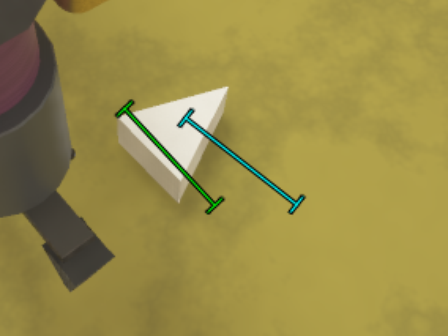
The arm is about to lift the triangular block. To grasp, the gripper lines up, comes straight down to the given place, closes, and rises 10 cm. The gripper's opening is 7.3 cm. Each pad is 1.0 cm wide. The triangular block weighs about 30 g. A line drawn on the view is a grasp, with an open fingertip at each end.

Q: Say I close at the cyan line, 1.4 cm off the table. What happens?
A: A finger hits the triangular block on the way in.
